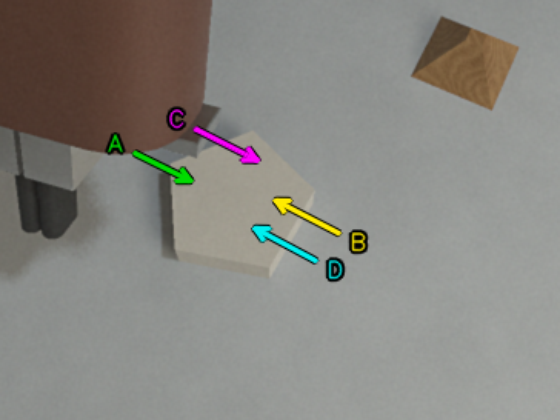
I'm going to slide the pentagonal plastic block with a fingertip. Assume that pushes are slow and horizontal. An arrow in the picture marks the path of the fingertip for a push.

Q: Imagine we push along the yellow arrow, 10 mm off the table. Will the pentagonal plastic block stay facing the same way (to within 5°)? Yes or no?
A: No
